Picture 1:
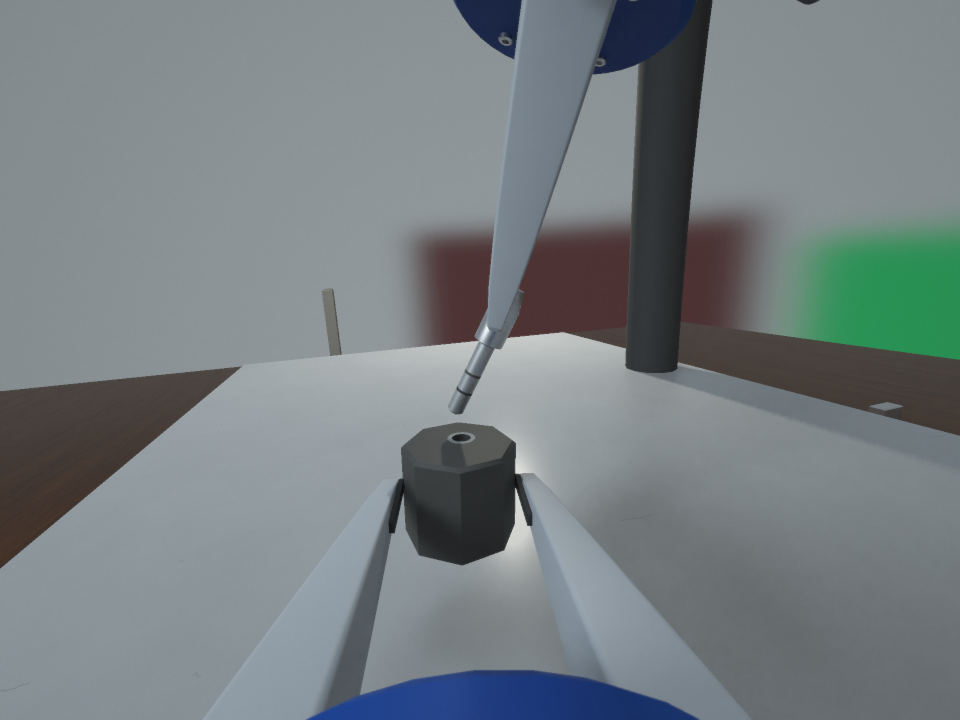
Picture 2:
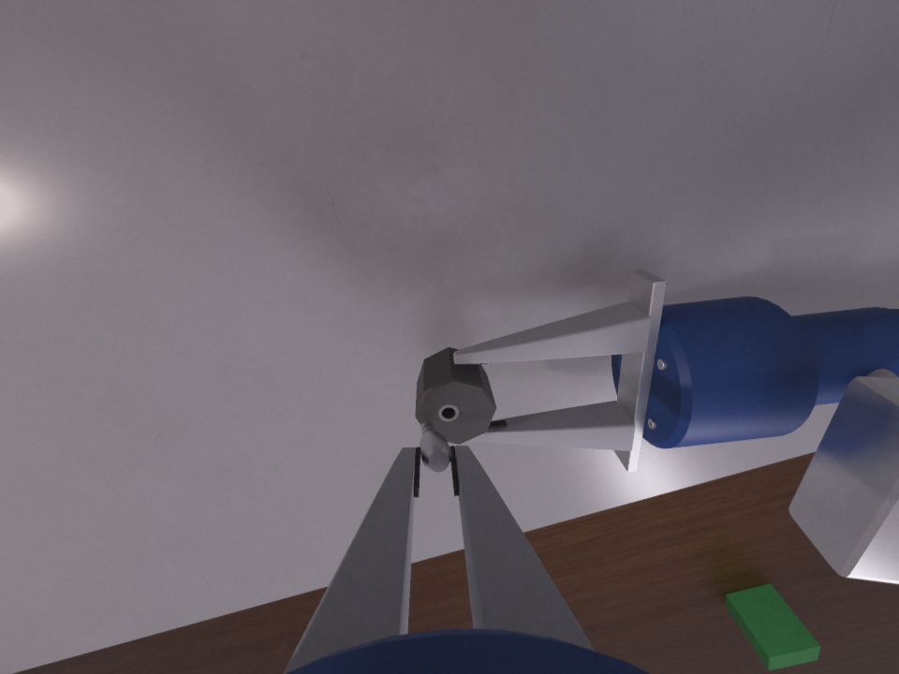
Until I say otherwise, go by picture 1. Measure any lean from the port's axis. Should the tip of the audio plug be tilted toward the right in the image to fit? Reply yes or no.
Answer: yes

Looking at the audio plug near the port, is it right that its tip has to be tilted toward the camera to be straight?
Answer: Yes

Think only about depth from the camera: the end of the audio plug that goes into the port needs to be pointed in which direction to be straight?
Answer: Toward the camera

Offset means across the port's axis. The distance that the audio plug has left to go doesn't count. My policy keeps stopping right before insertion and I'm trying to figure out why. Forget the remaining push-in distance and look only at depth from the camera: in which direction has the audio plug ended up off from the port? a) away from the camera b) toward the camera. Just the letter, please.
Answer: a

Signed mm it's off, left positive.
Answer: 2 mm
